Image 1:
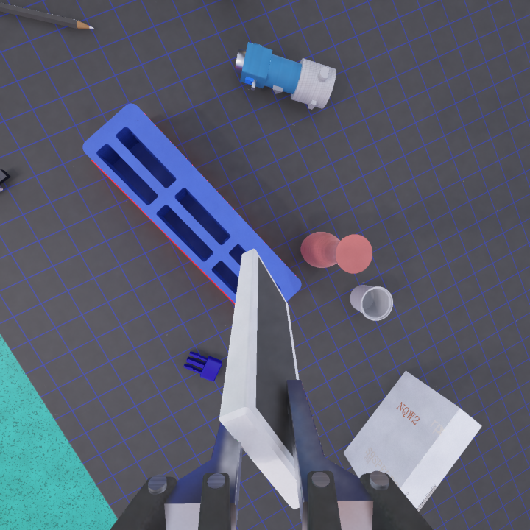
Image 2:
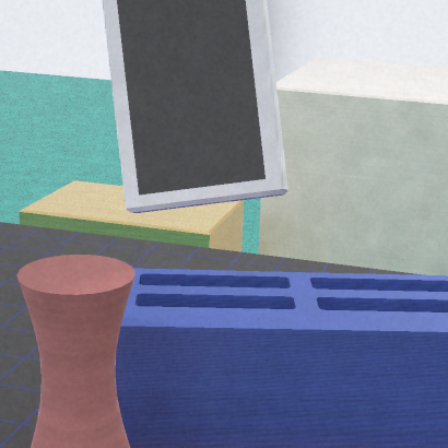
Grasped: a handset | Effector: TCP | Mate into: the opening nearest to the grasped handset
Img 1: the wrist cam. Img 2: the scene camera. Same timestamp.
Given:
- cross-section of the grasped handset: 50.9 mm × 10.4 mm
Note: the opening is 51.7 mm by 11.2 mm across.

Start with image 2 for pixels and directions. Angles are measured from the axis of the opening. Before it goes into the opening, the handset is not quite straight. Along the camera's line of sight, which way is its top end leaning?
Away from the camera

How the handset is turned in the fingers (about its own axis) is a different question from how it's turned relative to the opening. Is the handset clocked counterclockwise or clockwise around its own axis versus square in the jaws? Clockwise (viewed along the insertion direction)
Counterclockwise

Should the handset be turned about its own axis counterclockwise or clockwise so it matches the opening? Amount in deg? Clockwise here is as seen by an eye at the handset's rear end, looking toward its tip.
13 degrees counterclockwise

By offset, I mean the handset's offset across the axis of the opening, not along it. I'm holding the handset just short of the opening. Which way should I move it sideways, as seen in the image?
Right.
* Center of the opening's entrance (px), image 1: [255, 271]
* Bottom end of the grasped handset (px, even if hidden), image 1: [265, 280]
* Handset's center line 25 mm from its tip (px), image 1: [266, 297]
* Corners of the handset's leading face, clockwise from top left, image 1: [244, 254], [253, 249], [285, 303], [276, 308]
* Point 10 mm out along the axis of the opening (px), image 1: [257, 272]
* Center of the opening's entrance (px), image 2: [215, 301]
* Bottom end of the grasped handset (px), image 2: [207, 203]
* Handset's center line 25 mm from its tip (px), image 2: [198, 124]
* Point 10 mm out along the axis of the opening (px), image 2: [216, 272]
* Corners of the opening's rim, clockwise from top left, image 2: [136, 293], [293, 296], [296, 309], [134, 306]
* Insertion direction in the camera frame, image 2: [-0.05, 0.95, 0.32]
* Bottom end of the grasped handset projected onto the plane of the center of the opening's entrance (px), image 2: [204, 301]
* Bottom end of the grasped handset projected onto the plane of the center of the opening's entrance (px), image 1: [258, 274]

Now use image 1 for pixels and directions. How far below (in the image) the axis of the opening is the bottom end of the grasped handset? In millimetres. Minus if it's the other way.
2.6

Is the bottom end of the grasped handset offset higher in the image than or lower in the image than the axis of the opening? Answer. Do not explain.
Lower
